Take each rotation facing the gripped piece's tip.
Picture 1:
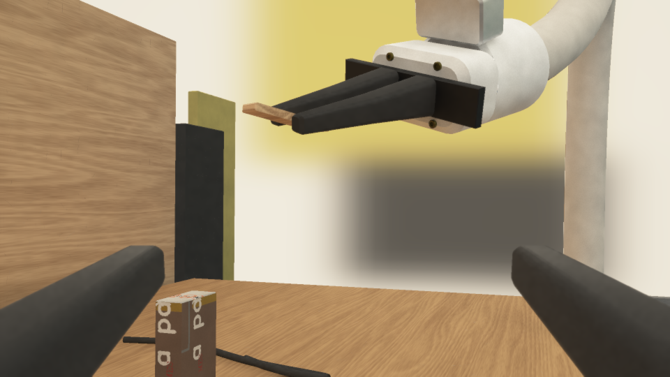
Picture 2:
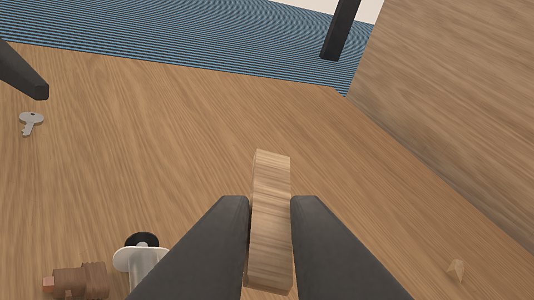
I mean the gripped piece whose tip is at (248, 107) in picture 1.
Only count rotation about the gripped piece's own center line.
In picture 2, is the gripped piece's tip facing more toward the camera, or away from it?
away
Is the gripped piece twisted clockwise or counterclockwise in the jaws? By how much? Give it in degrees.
counterclockwise, 17 degrees
